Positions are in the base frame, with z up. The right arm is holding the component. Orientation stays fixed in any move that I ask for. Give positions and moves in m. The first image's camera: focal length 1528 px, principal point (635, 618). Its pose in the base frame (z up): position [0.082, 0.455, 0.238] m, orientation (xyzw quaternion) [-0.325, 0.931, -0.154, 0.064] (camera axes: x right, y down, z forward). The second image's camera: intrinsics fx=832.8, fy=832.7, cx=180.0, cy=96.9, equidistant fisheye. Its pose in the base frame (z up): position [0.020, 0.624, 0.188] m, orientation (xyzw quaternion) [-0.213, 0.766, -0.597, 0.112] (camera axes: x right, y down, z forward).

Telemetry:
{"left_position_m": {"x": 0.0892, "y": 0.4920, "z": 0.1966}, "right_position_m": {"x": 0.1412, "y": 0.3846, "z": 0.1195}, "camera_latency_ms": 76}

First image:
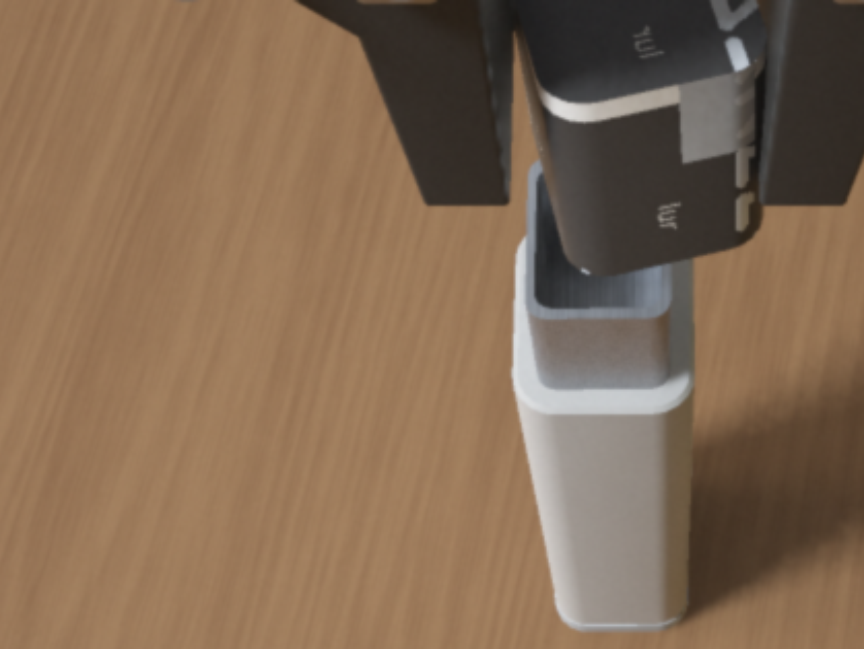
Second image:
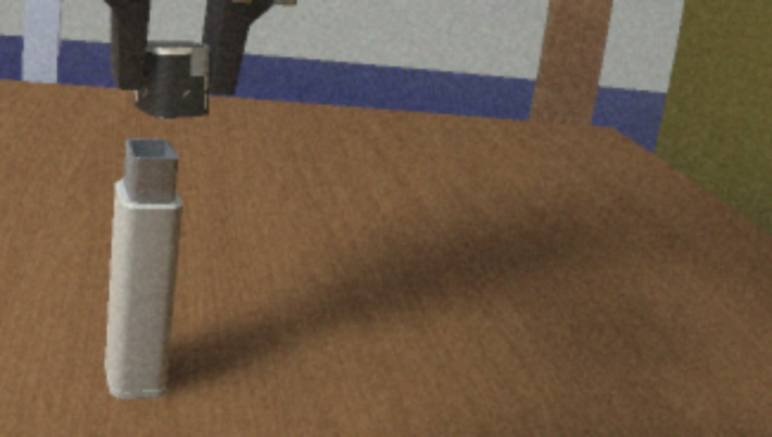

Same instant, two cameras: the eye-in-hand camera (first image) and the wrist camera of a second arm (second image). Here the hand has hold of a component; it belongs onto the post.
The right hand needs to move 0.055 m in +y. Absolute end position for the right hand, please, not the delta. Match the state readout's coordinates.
{"x": 0.1412, "y": 0.4396, "z": 0.1195}
